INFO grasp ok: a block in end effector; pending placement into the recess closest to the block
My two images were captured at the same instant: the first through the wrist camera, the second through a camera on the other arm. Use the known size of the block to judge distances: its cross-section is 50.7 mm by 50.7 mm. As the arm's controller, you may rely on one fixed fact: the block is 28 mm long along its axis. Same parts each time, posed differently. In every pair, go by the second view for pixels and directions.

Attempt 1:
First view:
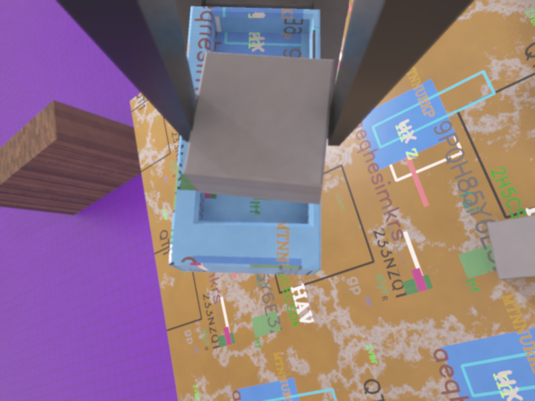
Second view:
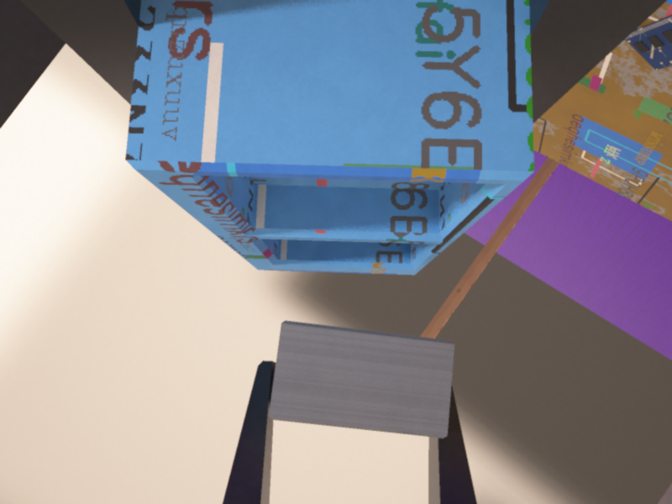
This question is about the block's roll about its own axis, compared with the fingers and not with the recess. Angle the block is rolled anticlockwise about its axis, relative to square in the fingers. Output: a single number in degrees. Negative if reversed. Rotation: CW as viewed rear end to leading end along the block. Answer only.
-5.6
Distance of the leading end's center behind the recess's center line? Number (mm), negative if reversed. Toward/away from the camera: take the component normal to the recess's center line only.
-3.0
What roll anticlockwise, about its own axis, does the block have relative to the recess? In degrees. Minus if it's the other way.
-5.6
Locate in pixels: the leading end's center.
[358, 330]
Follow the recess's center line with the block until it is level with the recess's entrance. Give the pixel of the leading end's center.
[359, 255]
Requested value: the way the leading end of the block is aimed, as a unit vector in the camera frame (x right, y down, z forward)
[0.12, -0.98, 0.16]

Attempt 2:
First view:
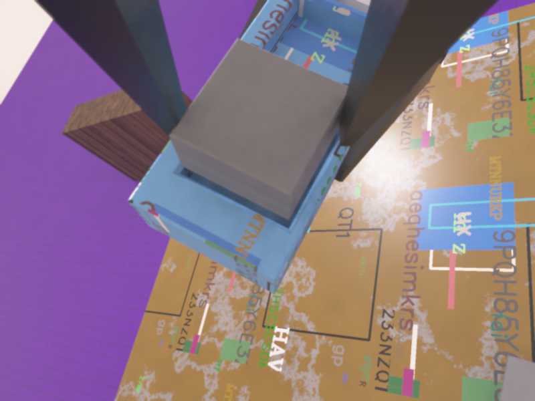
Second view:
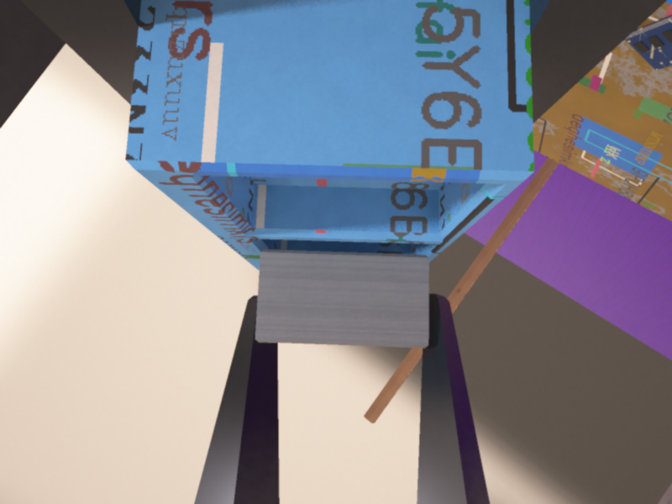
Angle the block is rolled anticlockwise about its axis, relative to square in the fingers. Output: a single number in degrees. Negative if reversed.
-26.6
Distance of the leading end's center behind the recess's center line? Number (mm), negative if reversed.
-0.4
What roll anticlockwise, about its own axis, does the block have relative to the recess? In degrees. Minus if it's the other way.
0.0
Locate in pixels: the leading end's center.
[344, 263]
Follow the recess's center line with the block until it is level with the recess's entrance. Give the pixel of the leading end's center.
[344, 256]
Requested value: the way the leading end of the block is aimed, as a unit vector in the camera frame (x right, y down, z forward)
[0.04, -0.99, 0.16]

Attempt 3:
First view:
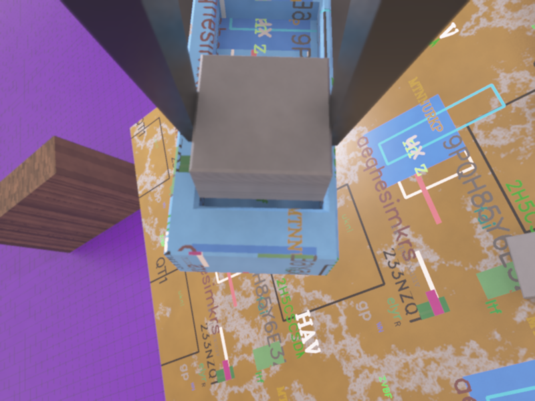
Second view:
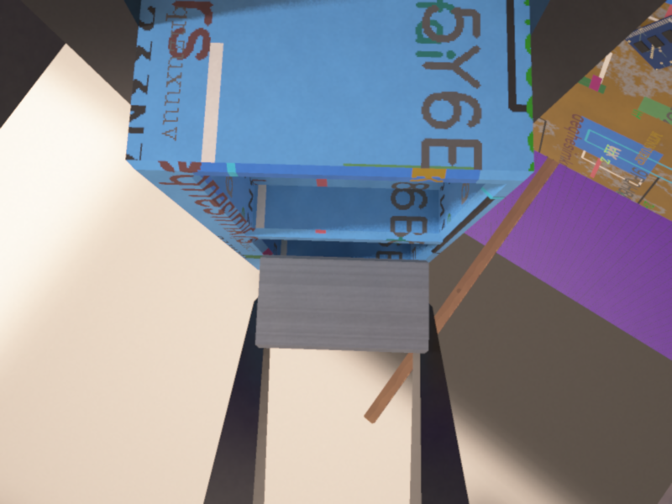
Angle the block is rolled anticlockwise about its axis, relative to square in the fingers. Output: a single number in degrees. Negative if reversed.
0.0
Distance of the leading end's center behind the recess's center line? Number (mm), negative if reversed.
0.0
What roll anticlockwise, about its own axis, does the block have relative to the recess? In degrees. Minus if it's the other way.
0.0
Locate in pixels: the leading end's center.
[344, 268]
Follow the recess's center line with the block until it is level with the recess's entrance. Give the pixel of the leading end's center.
[344, 256]
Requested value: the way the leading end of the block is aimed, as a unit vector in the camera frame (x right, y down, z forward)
[0.03, -0.99, 0.16]

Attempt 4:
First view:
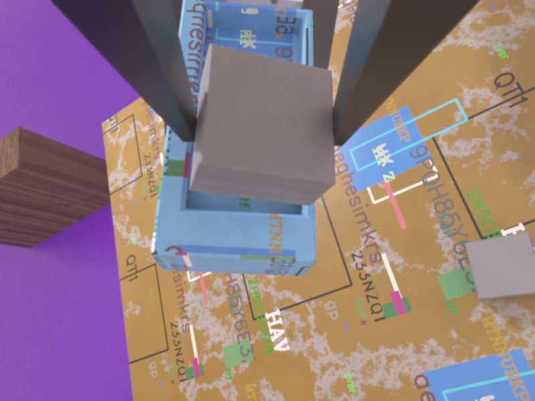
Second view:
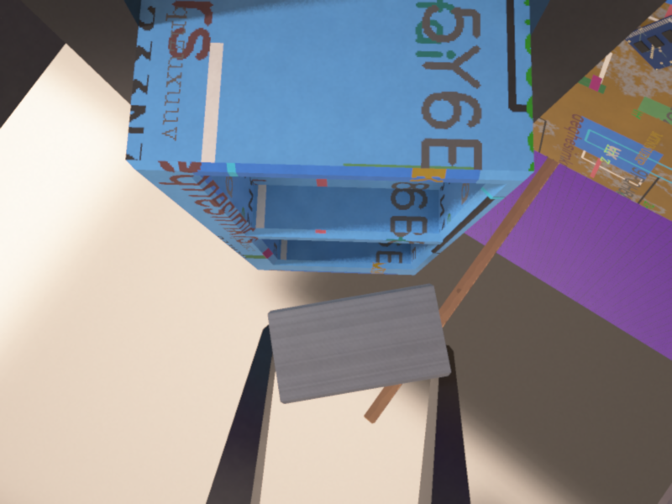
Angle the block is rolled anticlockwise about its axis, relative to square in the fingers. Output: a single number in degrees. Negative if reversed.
0.0
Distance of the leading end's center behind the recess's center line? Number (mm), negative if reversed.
1.7
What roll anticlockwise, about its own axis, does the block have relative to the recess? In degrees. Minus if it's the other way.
0.0
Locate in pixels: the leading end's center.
[349, 302]
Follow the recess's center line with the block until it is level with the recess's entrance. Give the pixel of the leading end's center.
[350, 257]
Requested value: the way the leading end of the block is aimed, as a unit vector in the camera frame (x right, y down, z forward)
[-0.17, -0.97, 0.16]
